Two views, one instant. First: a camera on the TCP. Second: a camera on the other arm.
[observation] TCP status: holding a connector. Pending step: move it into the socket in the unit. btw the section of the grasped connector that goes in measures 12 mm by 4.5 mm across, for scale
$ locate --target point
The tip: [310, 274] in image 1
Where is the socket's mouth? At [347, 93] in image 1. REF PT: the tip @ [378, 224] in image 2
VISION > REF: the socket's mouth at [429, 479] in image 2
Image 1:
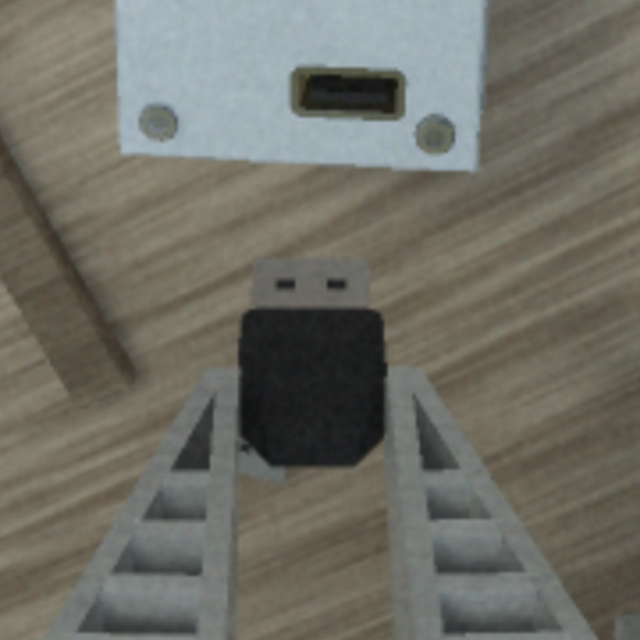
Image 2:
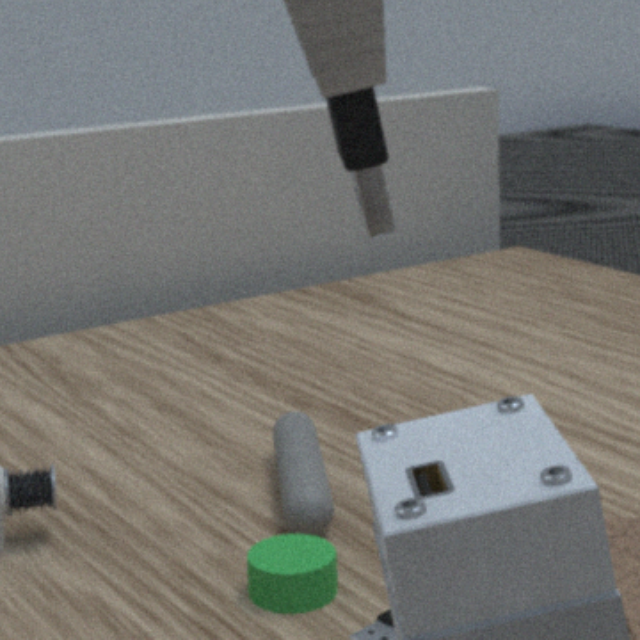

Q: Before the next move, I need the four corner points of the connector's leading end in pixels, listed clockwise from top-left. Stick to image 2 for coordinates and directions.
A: [360, 217], [386, 211], [396, 232], [369, 239]
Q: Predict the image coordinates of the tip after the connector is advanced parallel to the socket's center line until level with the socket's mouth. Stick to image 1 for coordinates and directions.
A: [348, 92]
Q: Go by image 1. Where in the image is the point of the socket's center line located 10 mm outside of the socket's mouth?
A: [341, 127]
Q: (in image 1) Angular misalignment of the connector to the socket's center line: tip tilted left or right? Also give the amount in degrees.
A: 7° left
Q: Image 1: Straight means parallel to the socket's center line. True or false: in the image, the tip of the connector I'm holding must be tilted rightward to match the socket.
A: True
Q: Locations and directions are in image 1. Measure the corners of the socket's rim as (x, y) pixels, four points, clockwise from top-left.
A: [299, 73], [397, 77], [396, 113], [298, 108]
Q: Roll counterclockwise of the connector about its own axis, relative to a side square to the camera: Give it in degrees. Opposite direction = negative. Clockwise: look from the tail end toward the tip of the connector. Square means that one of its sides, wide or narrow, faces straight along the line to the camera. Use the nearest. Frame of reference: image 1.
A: -1
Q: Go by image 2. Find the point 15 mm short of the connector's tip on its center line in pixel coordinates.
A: [359, 140]
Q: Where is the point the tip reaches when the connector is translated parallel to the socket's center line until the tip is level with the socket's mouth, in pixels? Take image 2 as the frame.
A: [430, 479]
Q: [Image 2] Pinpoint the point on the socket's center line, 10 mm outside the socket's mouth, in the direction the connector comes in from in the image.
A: [418, 426]
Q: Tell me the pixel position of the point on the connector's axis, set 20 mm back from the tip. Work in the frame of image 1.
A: [312, 382]
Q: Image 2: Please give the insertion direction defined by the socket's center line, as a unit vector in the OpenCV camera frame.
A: [0.21, 0.96, 0.20]
